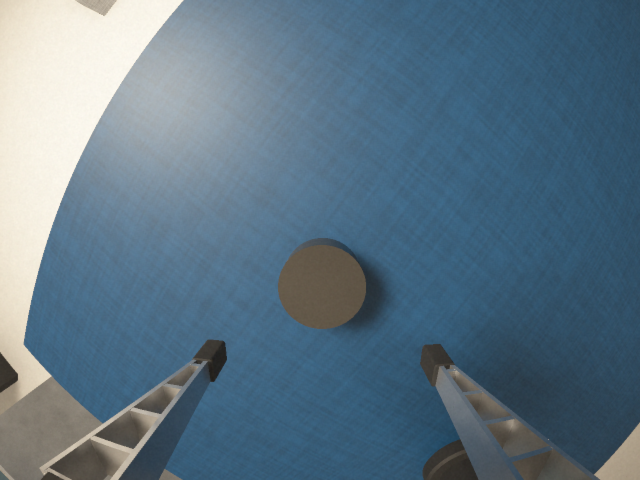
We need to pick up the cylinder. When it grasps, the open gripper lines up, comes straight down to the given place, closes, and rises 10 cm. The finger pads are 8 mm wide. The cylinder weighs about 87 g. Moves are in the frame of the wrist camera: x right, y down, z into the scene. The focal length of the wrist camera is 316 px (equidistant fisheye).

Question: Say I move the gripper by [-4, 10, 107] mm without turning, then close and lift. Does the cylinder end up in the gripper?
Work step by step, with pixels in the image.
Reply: Open fingertips: [262, 315] and [372, 318]
Their height above the table: 18 mm
Way in: clear.
The fingers overlap it by 15 mm from their tips.
They only catch its edge, so the first finger pushes it aside.
Answer: No.
